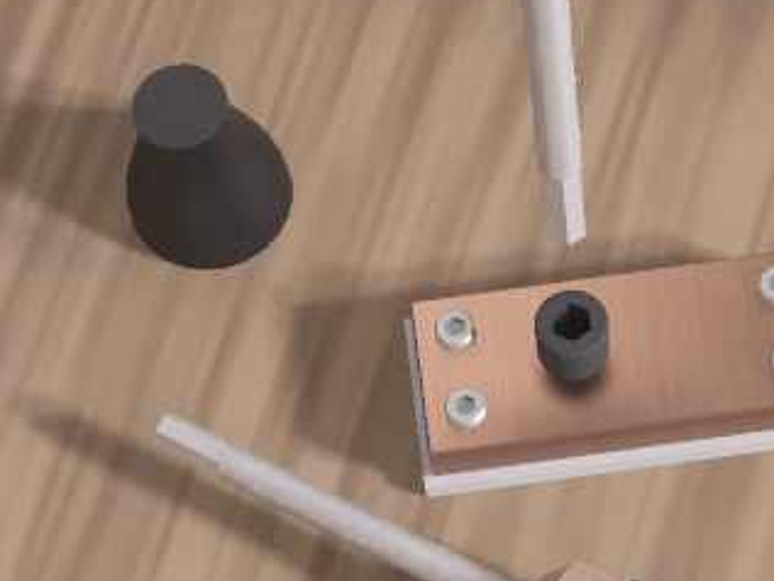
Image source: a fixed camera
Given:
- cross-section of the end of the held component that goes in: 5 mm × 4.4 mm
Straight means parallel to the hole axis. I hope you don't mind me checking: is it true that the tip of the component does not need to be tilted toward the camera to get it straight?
Yes
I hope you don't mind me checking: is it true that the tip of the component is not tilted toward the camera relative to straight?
No
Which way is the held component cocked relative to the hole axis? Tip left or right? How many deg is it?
1 deg right
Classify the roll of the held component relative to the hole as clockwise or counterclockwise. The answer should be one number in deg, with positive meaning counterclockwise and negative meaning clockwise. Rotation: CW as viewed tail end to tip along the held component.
0
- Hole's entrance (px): [571, 322]
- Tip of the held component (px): [566, 233]
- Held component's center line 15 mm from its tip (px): [556, 130]
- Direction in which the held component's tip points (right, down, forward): [0.07, 0.61, 0.79]
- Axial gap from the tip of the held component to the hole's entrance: 23 mm
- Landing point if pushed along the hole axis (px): [572, 320]
